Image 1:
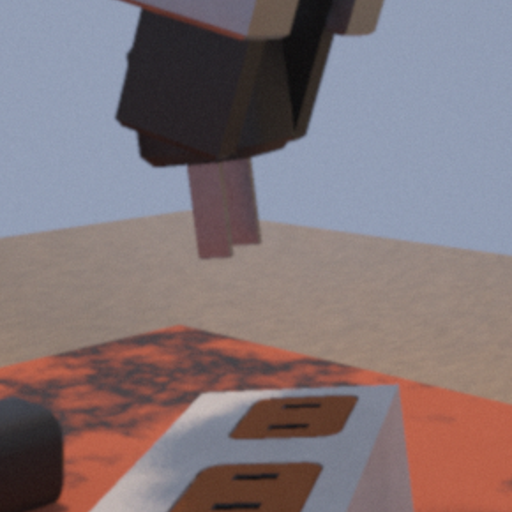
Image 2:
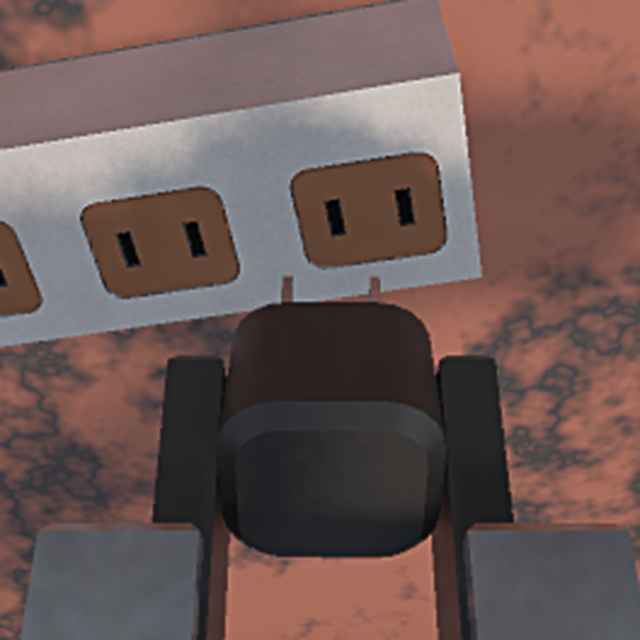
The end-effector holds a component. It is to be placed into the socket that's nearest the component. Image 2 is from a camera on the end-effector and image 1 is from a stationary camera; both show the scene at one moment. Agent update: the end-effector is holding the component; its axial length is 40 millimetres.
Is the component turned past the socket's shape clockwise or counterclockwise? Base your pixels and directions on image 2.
clockwise
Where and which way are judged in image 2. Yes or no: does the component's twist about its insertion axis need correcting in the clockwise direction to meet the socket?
No
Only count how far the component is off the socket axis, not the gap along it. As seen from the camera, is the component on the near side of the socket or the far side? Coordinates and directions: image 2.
near
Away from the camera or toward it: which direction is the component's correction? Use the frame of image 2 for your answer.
Away from the camera.
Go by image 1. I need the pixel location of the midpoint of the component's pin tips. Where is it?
(231, 251)
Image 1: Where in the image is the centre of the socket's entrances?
(295, 415)
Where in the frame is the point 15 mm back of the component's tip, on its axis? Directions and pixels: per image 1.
(220, 171)
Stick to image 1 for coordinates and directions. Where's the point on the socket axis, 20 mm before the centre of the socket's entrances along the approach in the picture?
(282, 312)
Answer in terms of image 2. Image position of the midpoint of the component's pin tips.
(331, 292)
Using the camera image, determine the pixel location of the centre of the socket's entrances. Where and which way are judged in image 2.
(369, 212)
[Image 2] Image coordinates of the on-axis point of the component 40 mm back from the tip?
(331, 494)
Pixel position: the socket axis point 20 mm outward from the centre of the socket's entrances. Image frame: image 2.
(374, 274)
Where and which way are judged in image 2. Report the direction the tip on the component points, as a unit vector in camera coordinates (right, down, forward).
[0.01, -0.53, 0.85]
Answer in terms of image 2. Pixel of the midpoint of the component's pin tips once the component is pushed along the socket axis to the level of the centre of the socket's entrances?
(331, 185)
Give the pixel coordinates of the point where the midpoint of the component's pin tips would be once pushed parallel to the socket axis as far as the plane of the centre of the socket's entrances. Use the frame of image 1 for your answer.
(253, 427)
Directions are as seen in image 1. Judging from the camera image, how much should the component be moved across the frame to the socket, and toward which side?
8 mm toward the right
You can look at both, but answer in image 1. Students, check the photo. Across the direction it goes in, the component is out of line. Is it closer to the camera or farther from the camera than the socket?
Closer
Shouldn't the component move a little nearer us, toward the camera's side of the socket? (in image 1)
No
